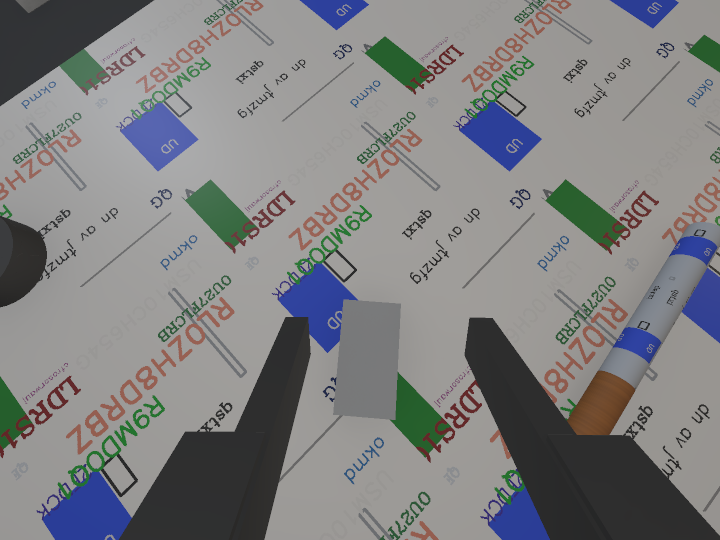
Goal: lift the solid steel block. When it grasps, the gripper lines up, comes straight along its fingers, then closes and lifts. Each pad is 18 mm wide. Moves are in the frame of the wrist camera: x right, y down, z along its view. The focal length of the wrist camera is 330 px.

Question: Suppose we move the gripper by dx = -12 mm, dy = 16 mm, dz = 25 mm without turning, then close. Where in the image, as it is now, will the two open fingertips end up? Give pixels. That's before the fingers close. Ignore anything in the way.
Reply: (293, 356) and (424, 357)

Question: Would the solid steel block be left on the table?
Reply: No.
